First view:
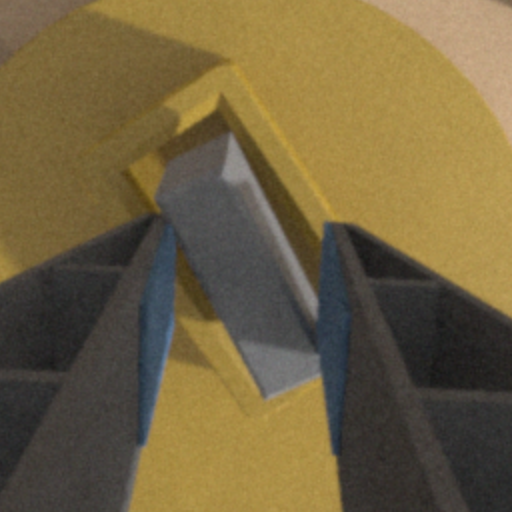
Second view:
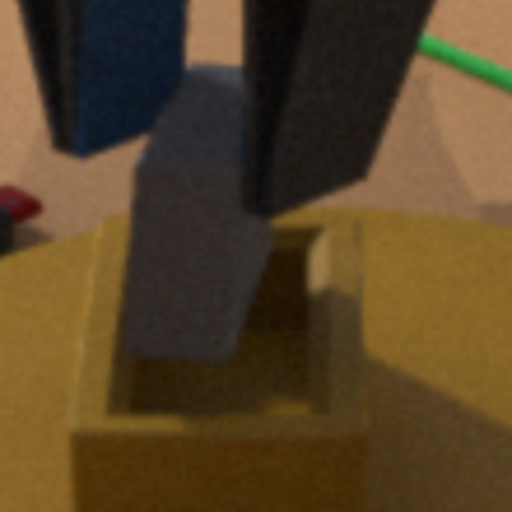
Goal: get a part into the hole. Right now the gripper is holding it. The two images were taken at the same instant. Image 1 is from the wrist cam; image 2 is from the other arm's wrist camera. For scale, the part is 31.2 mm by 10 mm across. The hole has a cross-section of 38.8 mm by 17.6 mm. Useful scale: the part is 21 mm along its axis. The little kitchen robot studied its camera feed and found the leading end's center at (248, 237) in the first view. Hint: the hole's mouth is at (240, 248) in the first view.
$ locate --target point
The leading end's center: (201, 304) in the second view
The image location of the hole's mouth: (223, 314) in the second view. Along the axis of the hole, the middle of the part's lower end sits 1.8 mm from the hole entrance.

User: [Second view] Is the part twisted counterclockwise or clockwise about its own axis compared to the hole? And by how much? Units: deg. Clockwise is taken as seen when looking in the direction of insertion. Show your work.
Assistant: Across its leading end, its midline runs from (161, 300) to (240, 308)
Matched to the hole, that would run from (160, 302) to (241, 306)
So it's rolled about 7° clockwise
So: Clockwise, 7°

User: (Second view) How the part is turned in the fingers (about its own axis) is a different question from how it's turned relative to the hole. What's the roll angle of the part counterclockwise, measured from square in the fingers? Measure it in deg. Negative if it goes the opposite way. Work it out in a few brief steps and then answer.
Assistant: Across its leading end, its midline runs from (161, 300) to (240, 308)
Square in the fingers, that would run from (169, 293) to (232, 315)
So it's rolled about 29° counterclockwise
So: 29

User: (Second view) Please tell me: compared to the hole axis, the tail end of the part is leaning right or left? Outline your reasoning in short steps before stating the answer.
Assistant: Leading end at (201, 304)
20 mm back along its center line: (211, 116)
If it were straight, that would be at (197, 120)
The difference has a component of 14.1 px right
At about 10.2 px/mm, that's 14.1 / 10.2 = 1.4 mm
Its tail end leans asin(1.4 / 20) = 4° that way, so its leading end points left
So: Right

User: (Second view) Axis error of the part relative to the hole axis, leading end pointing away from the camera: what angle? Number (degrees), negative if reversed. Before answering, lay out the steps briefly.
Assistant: Leading end at (201, 304)
20 mm back along its center line: (211, 116)
If it were straight, that would be at (197, 120)
The difference has a component of 5.2 px away from the camera
At about 4.0 px/mm, that's 5.2 / 4.0 = 1.3 mm
Its tail end leans asin(1.3 / 20) = 4° that way, so its leading end points towards the camera
So: -4

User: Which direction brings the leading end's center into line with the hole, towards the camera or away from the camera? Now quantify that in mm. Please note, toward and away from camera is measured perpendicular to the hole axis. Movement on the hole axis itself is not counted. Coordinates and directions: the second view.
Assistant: Away, 1.1 mm

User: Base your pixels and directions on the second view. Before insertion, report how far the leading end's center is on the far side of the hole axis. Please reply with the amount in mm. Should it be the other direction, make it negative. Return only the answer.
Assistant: -1.1
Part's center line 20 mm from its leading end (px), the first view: (245, 287)
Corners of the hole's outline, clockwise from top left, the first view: (118, 174), (217, 109), (358, 319), (262, 380)
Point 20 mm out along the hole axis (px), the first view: (239, 286)
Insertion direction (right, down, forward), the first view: [-0.01, -0.18, 0.98]
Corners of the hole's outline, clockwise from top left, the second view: (146, 233), (309, 232), (309, 405), (126, 405)
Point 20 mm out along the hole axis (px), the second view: (220, 132)
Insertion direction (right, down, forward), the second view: [0.03, 0.85, 0.53]
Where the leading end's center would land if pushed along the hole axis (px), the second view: (201, 319)
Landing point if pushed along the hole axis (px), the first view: (248, 234)
